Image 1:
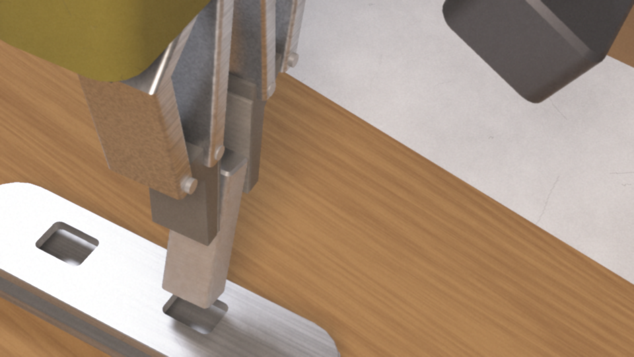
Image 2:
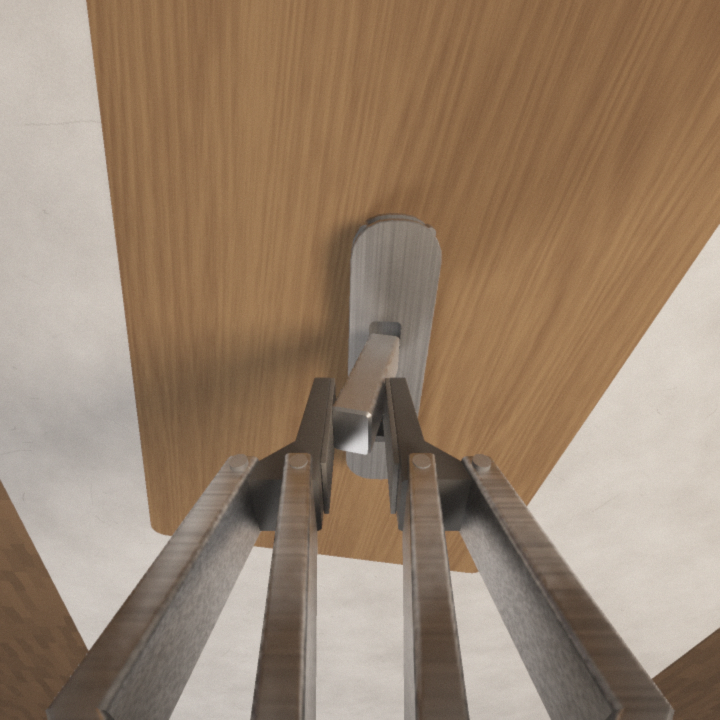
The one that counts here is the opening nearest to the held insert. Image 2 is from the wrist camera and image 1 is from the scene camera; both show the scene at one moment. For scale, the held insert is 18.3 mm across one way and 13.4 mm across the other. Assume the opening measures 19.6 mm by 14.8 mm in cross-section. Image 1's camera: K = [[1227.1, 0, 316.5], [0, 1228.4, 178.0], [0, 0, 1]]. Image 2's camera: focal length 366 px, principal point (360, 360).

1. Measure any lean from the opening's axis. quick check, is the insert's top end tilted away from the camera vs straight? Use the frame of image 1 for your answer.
yes
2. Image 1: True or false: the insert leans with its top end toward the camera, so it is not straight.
False
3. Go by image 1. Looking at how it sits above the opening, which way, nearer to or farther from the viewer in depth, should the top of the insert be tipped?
Toward the viewer
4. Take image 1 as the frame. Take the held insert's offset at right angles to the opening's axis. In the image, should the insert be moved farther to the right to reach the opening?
Yes
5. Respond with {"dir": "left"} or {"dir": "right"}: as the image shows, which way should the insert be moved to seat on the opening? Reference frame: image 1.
{"dir": "right"}
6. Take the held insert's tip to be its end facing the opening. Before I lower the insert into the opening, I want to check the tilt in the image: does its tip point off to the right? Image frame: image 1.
No
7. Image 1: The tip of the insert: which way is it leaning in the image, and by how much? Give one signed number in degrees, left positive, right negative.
8°
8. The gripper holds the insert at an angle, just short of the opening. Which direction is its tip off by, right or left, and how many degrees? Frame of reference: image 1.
Left, 8 degrees
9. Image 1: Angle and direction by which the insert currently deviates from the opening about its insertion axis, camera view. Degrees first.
2° counterclockwise
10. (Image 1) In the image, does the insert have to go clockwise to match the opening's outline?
Yes.
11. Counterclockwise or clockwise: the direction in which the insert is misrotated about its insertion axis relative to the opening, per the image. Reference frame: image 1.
counterclockwise
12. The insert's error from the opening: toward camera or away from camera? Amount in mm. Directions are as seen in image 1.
Away from camera, 1.1 mm.
